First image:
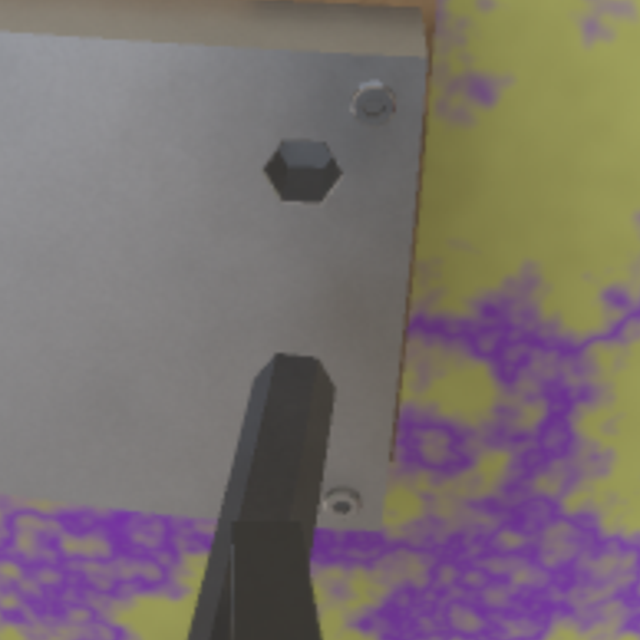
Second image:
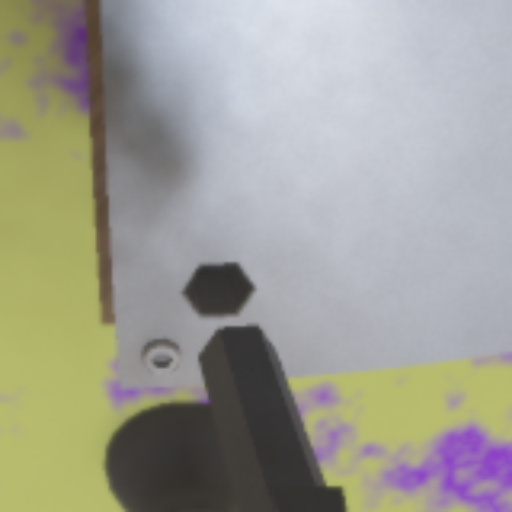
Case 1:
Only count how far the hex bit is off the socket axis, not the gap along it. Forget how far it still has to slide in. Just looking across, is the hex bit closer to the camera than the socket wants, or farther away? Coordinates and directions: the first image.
farther away
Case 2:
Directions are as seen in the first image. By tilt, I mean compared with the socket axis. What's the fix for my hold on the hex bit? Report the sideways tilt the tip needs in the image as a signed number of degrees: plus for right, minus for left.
-2.8°
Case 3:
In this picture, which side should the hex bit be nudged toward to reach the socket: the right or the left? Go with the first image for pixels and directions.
It should be nudged toward the left.
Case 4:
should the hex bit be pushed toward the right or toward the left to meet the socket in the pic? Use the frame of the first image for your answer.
toward the left
